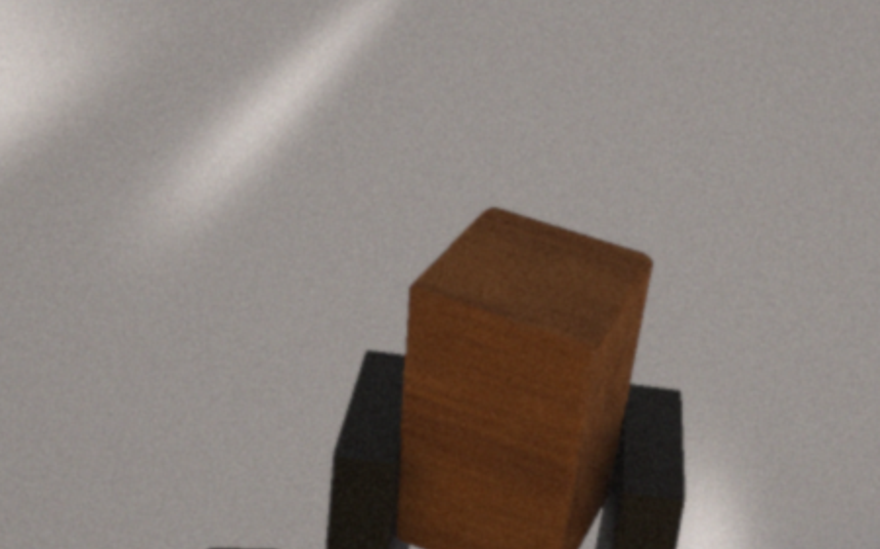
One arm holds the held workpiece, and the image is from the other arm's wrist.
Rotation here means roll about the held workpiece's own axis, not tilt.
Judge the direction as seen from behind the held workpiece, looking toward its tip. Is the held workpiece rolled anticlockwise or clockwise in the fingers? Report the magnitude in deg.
18 degrees anticlockwise

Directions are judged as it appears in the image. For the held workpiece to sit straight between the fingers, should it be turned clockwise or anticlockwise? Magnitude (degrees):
18 degrees anticlockwise
